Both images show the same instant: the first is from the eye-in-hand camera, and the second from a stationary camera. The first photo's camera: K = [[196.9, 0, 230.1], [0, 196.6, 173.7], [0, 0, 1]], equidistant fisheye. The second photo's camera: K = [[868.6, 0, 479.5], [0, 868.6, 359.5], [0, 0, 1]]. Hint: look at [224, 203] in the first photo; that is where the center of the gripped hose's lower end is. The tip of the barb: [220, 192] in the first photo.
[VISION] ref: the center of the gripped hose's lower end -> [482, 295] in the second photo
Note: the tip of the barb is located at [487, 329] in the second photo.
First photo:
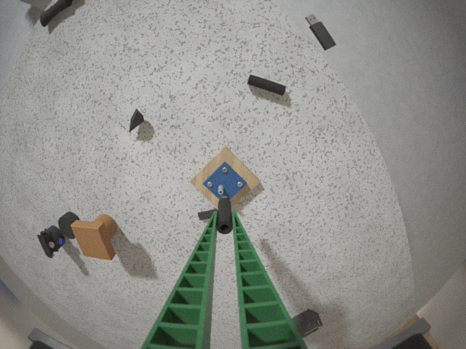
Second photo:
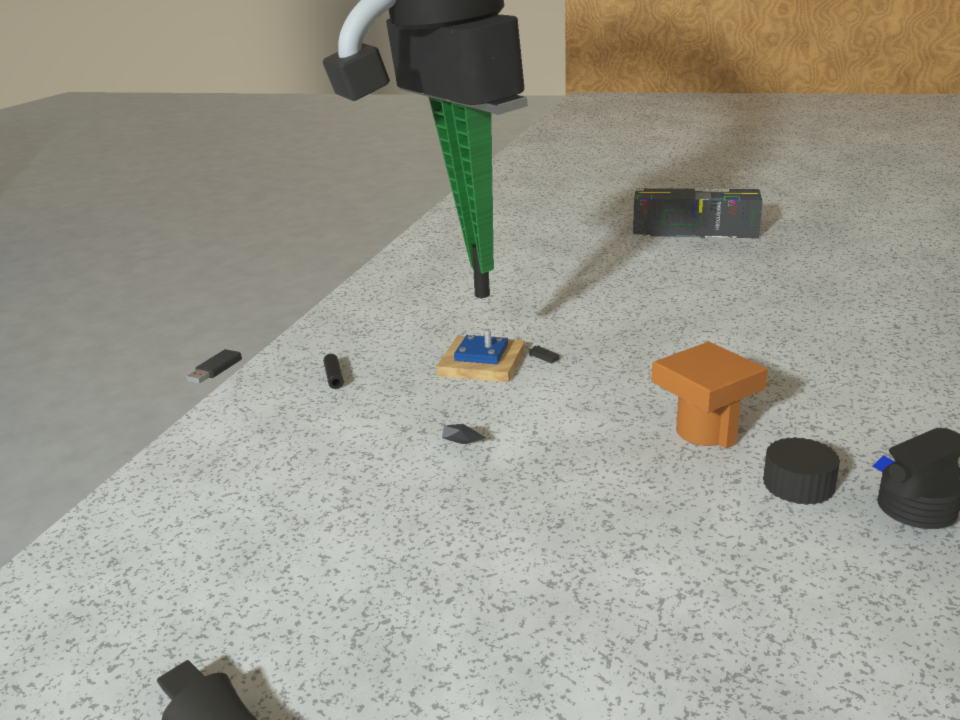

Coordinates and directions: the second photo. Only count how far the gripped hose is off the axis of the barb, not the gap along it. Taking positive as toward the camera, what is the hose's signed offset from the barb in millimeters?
-2.9 mm
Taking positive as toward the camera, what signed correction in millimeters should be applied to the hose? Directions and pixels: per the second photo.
+2.9 mm
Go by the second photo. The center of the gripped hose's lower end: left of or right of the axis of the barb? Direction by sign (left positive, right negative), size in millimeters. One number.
2.5
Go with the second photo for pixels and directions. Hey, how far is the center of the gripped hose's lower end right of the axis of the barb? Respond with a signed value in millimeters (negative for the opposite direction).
-2.5
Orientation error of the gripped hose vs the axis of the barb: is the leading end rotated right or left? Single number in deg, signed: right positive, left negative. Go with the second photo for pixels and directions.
0
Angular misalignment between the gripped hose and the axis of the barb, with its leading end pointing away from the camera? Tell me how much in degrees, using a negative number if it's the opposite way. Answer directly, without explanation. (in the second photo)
0
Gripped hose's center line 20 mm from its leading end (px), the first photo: [224, 214]
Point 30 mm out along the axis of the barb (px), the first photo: [220, 206]
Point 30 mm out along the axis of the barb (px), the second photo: [485, 292]
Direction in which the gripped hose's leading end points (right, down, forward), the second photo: [0.05, 0.89, 0.44]
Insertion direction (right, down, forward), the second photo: [0.05, 0.89, 0.45]
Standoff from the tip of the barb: 26.6 mm
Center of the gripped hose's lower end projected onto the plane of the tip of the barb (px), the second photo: [484, 328]
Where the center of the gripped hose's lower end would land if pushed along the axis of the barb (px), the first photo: [224, 191]
